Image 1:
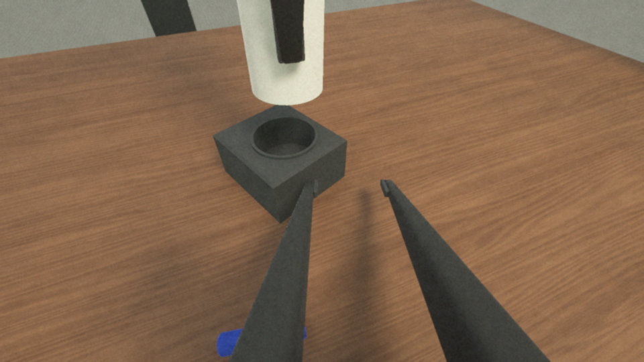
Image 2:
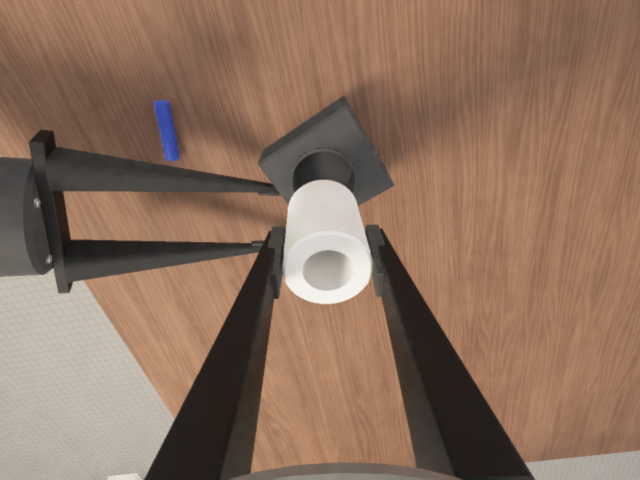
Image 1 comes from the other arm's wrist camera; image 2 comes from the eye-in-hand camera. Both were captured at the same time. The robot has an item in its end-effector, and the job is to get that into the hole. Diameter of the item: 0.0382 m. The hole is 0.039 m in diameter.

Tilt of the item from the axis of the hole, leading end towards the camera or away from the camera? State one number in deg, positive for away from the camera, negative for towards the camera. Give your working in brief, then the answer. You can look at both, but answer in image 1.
If it were straight, the item would be seen about 62° from end-on
It's seen about 64° from end-on
Its rear end leans 64 - 62 = 2° away from the camera, so its leading end points towards the camera
Final answer: -2
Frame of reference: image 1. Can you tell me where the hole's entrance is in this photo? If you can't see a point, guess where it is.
(284, 134)
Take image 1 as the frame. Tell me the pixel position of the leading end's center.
(287, 87)
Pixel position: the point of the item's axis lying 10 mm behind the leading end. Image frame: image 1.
(286, 69)
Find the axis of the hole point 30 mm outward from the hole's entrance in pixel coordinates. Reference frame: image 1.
(278, 91)
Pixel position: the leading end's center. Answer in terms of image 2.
(323, 212)
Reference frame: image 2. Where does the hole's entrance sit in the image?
(323, 182)
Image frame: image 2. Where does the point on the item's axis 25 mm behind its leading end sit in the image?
(325, 236)
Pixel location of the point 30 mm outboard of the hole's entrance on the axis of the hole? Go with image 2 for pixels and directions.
(324, 202)
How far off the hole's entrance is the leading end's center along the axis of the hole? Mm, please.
32.1 mm
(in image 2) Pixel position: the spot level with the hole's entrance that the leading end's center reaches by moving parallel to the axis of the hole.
(322, 189)
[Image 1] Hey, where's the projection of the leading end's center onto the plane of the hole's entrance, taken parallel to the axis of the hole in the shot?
(292, 134)
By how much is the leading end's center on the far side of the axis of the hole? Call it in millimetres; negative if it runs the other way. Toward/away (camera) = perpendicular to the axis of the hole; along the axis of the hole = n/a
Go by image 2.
5.1
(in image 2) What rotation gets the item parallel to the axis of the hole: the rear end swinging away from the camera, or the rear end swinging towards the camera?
towards
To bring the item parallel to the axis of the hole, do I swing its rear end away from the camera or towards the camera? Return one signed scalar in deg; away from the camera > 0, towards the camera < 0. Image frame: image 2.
-2
